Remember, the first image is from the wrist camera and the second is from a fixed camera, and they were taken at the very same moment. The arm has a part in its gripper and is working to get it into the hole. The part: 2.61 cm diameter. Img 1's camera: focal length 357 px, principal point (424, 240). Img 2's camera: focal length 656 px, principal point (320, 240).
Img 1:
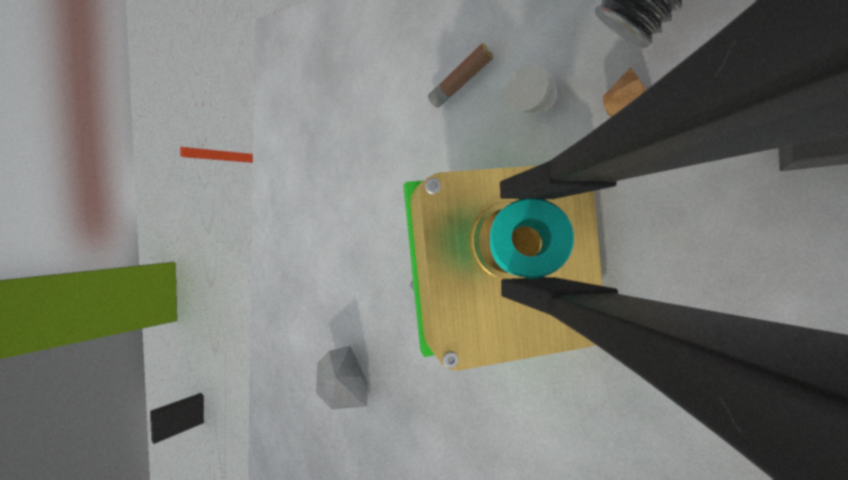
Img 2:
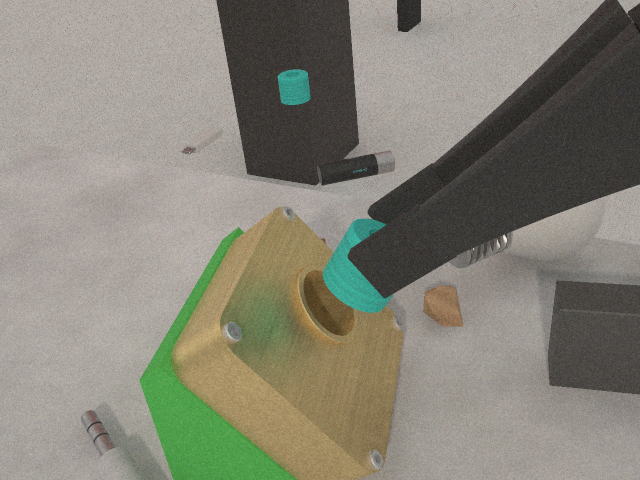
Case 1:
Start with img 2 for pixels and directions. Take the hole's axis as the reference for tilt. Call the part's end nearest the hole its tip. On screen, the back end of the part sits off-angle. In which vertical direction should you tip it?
Down

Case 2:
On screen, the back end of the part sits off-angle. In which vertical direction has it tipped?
Up

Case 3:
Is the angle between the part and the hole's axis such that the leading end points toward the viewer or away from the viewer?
Away

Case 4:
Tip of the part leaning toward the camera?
No

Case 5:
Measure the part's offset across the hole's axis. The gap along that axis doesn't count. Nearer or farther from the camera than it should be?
nearer

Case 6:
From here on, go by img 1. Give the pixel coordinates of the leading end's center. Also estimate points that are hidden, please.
(524, 242)

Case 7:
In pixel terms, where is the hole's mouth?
(510, 240)

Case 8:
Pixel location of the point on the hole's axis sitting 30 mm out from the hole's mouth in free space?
(548, 240)

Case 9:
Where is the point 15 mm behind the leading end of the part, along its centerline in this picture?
(528, 239)

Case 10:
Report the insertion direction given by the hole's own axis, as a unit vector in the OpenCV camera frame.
[-0.19, 0.00, 0.98]

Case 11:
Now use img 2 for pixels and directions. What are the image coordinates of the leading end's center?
(354, 287)

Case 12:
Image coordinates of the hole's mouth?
(329, 302)

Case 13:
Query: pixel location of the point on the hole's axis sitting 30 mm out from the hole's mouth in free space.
(390, 264)

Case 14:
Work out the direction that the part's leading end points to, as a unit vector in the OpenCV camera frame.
[-0.44, 0.76, 0.48]

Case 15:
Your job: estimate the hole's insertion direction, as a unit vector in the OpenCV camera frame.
[-0.71, 0.49, 0.51]

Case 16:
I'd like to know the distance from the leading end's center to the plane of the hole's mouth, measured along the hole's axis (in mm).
13

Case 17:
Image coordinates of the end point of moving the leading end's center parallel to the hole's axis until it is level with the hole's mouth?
(328, 303)

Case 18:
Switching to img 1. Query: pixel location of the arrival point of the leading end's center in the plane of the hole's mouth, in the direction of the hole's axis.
(509, 242)

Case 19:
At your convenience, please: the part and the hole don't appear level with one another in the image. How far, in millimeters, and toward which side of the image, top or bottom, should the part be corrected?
Toward the top, 1 mm

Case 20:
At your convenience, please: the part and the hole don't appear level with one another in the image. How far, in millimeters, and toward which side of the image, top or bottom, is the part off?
Toward the bottom, 1 mm

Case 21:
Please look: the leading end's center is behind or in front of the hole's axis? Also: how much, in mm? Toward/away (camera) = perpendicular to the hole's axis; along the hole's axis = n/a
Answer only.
0 mm
